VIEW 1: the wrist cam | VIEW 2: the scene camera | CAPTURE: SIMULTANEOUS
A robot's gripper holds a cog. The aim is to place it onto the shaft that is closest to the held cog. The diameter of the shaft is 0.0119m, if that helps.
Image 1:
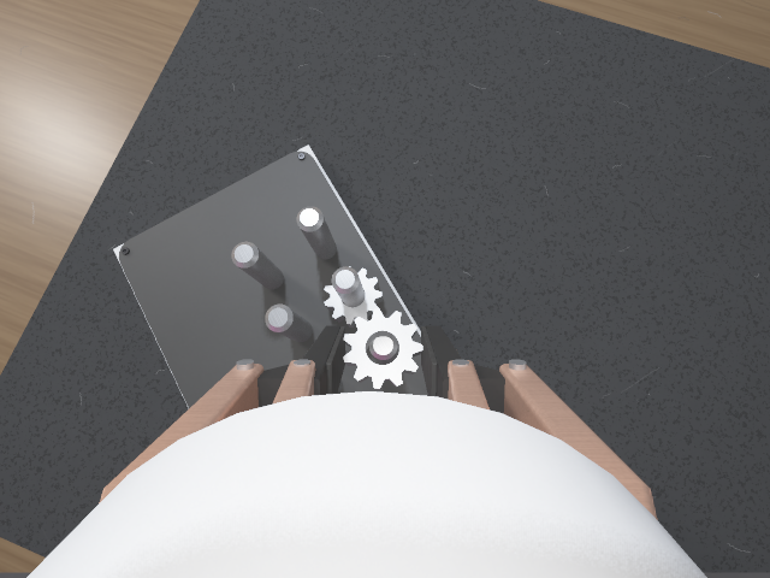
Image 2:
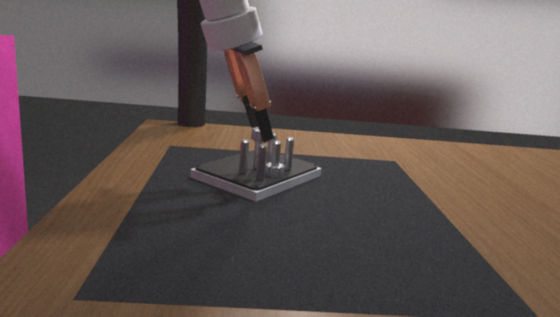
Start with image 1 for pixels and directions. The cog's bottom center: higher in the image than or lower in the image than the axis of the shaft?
Lower
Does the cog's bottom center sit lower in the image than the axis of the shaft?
Yes
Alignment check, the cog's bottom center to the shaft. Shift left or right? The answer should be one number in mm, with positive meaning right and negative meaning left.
-0.1
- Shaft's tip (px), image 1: (383, 345)
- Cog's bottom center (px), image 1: (382, 352)
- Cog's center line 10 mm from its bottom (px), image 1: (382, 349)
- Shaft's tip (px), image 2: (263, 145)
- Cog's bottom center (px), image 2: (261, 139)
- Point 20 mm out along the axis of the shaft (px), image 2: (264, 130)
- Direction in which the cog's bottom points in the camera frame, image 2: [-0.13, 0.95, 0.29]
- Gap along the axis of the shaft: 7.6 mm
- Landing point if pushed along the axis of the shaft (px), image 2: (260, 145)
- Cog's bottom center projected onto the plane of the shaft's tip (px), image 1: (383, 353)
